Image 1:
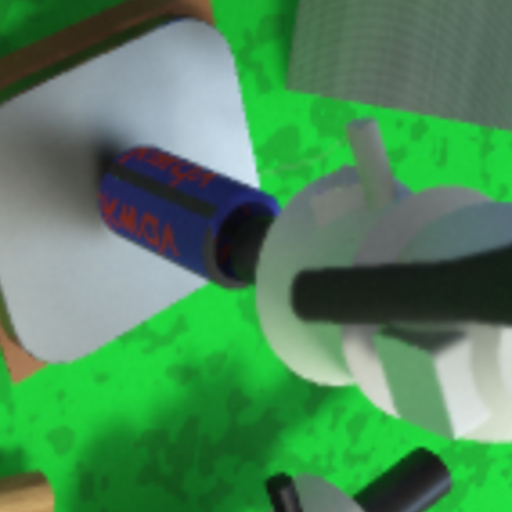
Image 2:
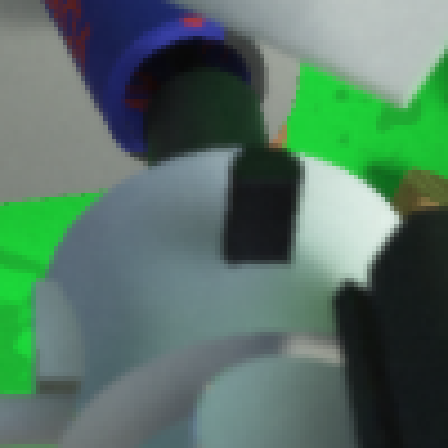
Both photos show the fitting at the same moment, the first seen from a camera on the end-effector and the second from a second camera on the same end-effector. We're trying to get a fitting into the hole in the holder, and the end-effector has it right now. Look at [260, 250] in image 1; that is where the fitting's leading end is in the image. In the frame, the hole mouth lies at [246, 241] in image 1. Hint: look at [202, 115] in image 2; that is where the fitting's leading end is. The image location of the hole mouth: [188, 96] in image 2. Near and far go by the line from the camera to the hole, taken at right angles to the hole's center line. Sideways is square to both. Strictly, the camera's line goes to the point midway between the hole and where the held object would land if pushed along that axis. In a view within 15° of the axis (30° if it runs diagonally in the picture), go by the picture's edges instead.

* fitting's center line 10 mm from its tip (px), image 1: [305, 263]
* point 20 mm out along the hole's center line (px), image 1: [362, 294]
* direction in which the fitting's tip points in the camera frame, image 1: [-0.55, -0.21, 0.81]
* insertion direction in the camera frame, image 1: [-0.67, -0.34, 0.65]
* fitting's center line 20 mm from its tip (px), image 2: [231, 305]
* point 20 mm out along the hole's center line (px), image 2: [282, 249]
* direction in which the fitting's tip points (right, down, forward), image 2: [-0.08, -0.50, 0.86]
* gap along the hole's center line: 2.7 mm
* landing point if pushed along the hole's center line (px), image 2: [191, 97]
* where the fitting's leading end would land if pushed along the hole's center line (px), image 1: [246, 243]

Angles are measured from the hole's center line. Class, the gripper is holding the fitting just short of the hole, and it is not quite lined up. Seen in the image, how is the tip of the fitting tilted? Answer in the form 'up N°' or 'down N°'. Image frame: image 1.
down 4.2°

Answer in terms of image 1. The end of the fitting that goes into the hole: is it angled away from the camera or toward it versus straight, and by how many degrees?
Away from the camera, 12.8°

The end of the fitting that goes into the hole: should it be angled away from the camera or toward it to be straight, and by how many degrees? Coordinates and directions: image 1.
Toward the camera, 12.8°

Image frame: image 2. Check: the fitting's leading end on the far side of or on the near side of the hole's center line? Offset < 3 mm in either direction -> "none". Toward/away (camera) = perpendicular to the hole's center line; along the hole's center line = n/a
none

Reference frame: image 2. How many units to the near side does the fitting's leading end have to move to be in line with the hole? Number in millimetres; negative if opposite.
0.3
